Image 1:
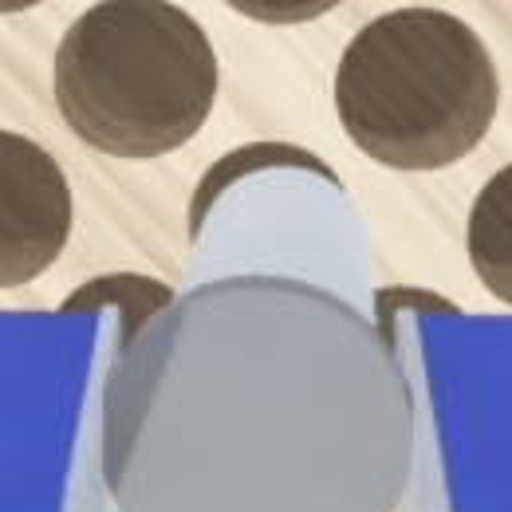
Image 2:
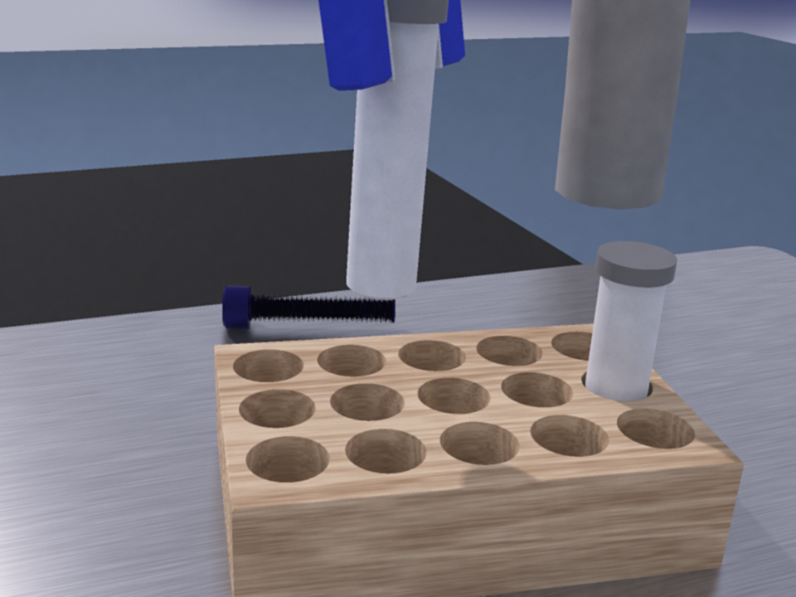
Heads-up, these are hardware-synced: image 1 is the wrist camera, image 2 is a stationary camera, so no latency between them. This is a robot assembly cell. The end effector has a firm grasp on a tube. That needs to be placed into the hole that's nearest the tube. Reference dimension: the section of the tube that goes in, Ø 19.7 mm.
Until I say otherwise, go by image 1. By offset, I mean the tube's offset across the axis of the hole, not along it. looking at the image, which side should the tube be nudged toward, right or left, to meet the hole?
left
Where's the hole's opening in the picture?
[269, 222]
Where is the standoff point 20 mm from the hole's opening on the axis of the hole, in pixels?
[270, 250]
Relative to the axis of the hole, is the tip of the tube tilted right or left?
Right
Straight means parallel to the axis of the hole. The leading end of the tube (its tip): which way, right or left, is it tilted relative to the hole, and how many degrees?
Right, 2.1°
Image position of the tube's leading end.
[283, 249]
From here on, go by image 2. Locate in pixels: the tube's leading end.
[381, 287]
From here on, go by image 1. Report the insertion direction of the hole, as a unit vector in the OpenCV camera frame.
[0.02, -0.13, 0.99]
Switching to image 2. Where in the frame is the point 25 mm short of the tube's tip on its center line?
[387, 202]
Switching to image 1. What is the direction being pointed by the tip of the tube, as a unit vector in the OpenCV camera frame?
[0.05, -0.12, 0.99]
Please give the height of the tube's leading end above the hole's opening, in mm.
38.9
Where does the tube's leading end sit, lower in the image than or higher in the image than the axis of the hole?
Higher
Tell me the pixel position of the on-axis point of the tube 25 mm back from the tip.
[277, 293]
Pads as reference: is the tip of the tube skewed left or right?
Right
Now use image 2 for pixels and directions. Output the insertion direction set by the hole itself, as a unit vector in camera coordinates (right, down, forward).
[-0.05, 0.91, 0.40]
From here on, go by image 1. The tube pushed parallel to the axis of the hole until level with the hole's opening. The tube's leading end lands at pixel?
[280, 194]
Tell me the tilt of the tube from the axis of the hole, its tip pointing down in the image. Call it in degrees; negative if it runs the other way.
0.6
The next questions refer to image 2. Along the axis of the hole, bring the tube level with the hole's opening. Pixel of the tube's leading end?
[376, 407]
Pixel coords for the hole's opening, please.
[367, 401]
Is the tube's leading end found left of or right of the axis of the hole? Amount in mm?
2.7 mm right
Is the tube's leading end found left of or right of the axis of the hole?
Right
